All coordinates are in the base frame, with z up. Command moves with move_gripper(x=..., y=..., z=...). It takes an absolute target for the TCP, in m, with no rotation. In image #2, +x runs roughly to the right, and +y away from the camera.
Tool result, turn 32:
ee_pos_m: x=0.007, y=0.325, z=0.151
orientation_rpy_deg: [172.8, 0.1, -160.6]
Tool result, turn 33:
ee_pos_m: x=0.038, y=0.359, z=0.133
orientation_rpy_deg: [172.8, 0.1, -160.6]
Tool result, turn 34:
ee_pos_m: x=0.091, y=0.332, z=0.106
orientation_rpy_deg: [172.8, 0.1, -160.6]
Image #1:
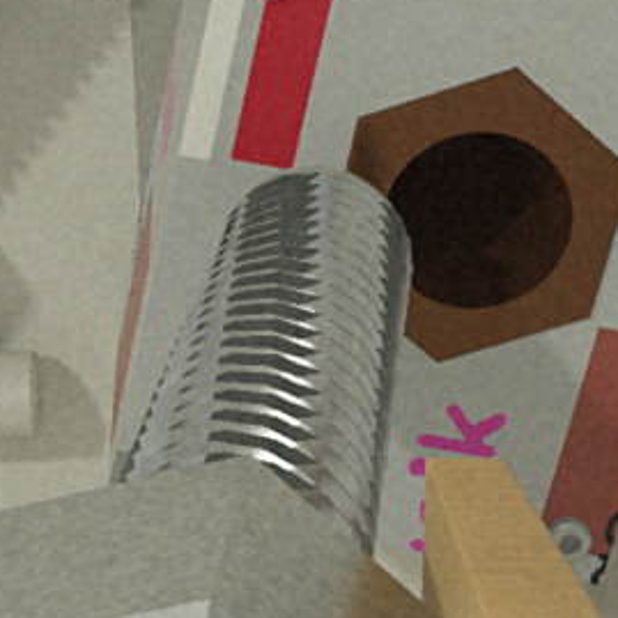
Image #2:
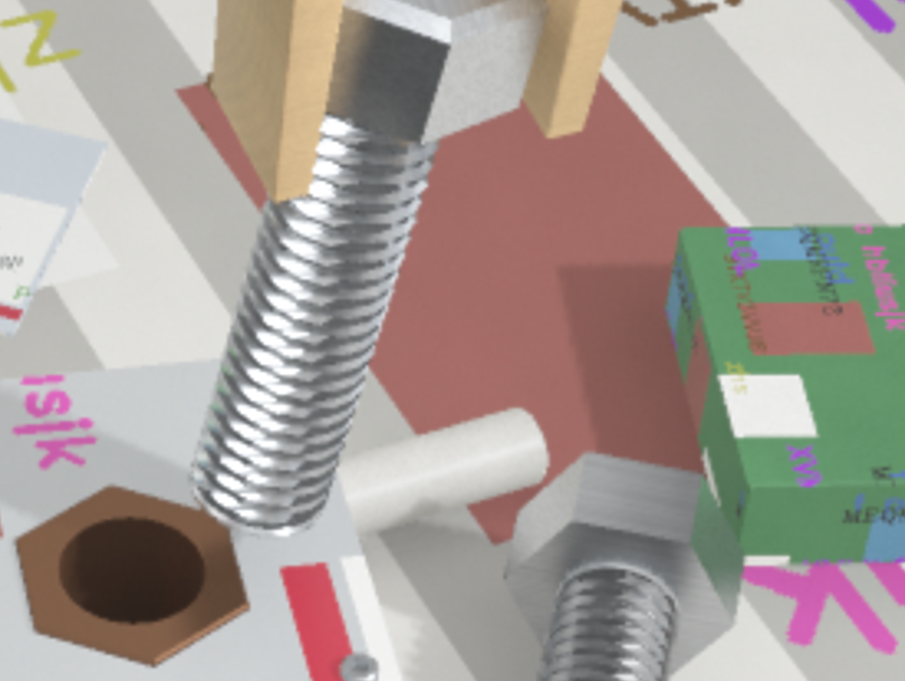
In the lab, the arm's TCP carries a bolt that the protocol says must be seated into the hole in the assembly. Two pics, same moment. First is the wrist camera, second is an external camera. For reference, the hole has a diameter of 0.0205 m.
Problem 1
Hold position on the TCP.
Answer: move_gripper(x=0.091, y=0.332, z=0.106)
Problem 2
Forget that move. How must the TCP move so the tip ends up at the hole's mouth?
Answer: move_gripper(x=0.074, y=0.326, z=0.097)
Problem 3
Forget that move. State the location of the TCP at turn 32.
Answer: x=0.007, y=0.325, z=0.151
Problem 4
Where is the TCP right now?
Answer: x=0.091, y=0.332, z=0.106
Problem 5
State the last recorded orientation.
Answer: [172.8, 0.1, -160.6]
